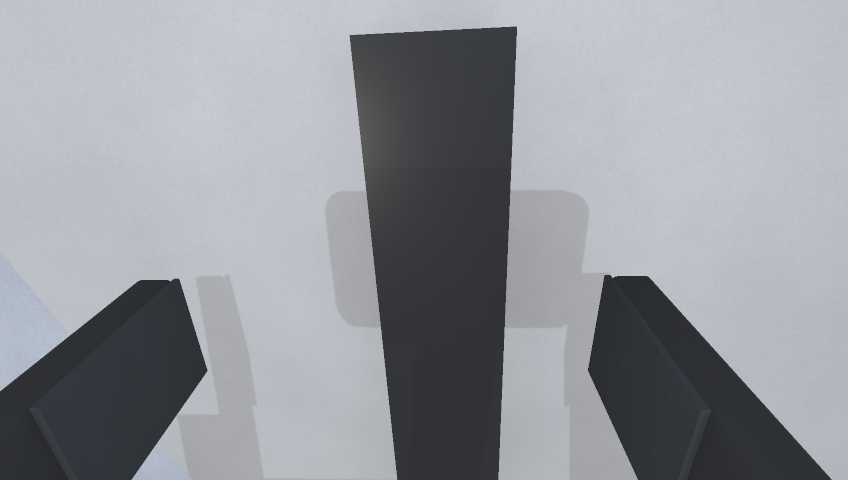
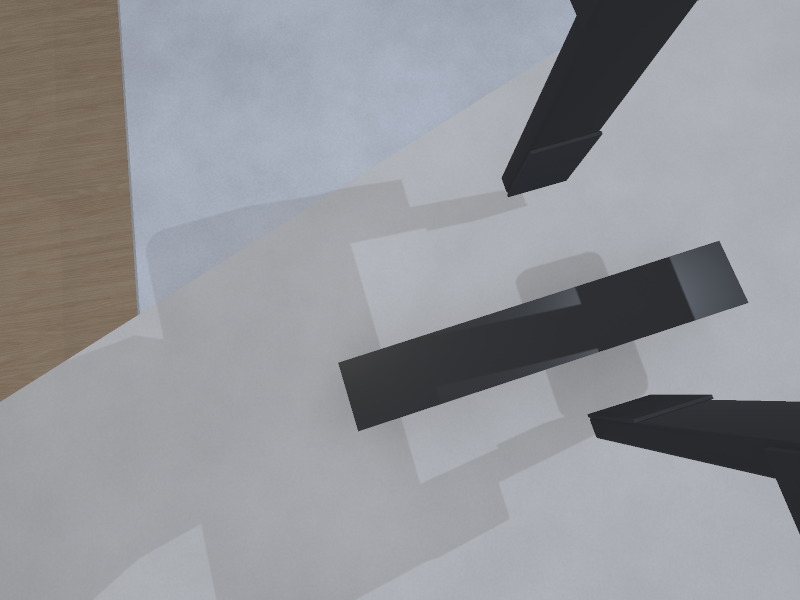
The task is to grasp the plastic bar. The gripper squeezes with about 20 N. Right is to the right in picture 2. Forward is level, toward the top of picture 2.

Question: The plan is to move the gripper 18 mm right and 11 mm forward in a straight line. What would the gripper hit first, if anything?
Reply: Nothing
